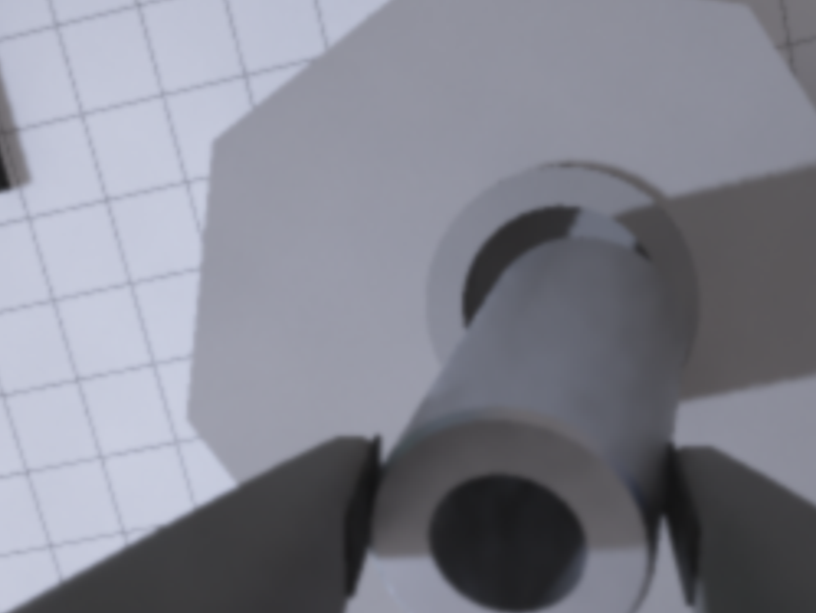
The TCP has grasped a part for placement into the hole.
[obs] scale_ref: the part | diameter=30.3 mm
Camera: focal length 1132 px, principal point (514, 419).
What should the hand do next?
Swing the part's back end 6° right and 12° up in the image, pivoting on its tip. Move the part 3.6 mm left and 3.6 mm up in the image. Then slide it straight in.
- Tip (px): (583, 336)
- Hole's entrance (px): (561, 307)
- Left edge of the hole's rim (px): (462, 306)
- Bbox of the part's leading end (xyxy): [484, 237, 686, 428]
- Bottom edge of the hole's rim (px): (560, 404)
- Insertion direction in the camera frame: [0.08, -0.23, 0.97]

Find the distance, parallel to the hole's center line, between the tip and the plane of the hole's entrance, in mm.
Can't tell exactly from nearly end-on: about 0 to 17 mm. A side view would help.
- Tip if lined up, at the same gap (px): (559, 311)
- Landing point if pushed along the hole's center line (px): (584, 330)
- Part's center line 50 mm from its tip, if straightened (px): (573, 410)
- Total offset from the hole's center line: 5.1 mm
